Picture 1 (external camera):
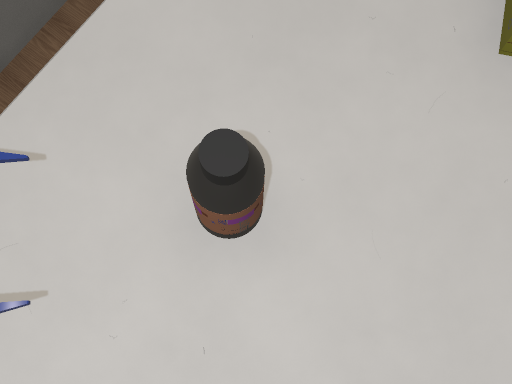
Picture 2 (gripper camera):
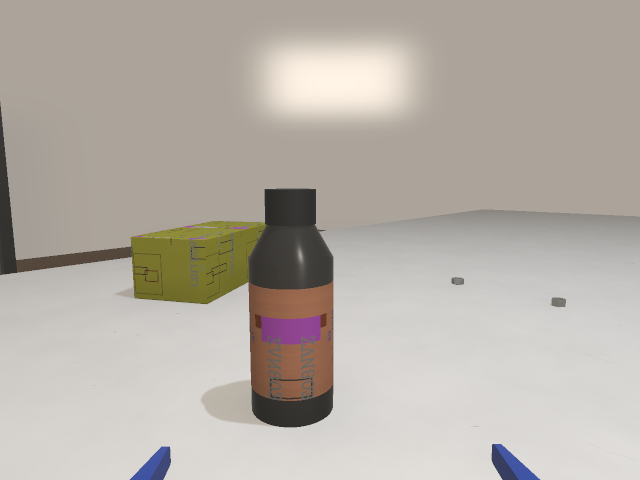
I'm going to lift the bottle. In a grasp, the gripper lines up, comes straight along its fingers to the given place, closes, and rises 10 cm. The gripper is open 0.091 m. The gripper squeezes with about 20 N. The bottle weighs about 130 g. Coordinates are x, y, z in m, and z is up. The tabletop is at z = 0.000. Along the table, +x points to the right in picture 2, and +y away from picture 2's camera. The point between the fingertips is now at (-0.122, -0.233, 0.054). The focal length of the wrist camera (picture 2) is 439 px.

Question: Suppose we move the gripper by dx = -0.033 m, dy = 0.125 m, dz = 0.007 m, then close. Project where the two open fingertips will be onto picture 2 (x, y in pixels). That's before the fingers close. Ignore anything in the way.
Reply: (186, 303) and (347, 303)

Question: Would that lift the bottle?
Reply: Yes
